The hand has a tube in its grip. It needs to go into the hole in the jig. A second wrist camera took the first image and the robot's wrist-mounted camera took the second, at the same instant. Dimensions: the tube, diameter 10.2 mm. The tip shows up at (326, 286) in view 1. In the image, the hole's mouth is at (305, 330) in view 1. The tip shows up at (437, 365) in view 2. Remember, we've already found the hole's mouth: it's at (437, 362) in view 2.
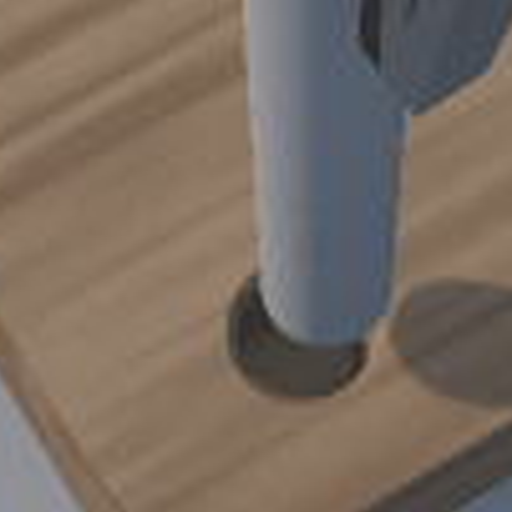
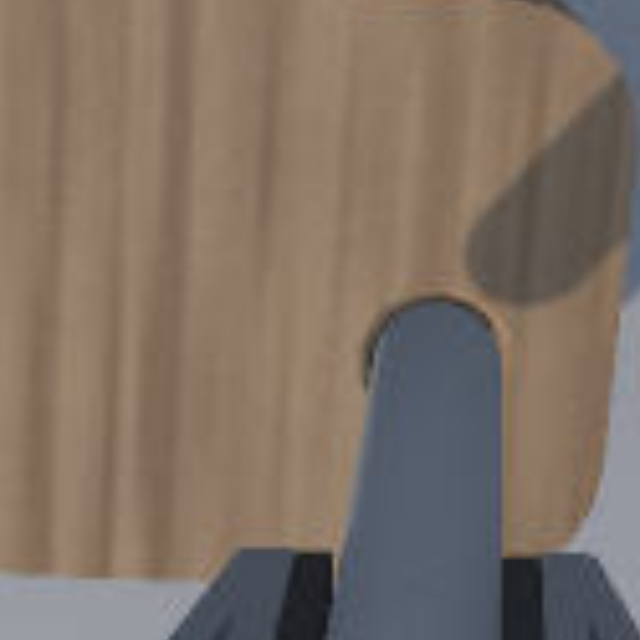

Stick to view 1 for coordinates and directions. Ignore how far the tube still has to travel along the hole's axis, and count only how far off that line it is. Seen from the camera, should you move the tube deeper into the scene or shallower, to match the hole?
Shallower
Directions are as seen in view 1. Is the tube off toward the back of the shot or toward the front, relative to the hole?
Toward the back
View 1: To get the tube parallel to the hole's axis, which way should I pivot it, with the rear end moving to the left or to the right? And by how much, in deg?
Right, 5°
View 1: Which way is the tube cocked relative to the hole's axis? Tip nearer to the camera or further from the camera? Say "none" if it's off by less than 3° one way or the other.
Nearer
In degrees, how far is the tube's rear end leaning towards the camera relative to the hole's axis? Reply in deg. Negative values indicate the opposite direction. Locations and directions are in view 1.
-5
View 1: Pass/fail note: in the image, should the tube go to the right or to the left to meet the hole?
To the left
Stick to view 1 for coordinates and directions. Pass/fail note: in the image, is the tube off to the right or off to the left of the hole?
Off to the right
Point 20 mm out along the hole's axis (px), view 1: (321, 259)
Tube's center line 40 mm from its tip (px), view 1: (328, 49)
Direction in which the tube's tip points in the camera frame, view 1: [-0.01, 0.25, 0.97]
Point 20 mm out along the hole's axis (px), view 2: (460, 439)
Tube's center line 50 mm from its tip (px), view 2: (417, 601)
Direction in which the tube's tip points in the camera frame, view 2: [-0.01, -0.30, 0.95]
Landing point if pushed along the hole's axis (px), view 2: (429, 339)
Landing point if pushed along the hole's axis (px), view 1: (321, 310)
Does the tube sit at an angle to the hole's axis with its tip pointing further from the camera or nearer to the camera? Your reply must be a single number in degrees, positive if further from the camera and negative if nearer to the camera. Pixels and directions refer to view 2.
+2
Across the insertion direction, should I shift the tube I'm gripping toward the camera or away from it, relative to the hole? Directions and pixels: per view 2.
I should shift it away from the camera.
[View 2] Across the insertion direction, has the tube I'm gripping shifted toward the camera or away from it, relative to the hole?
It has shifted toward the camera.
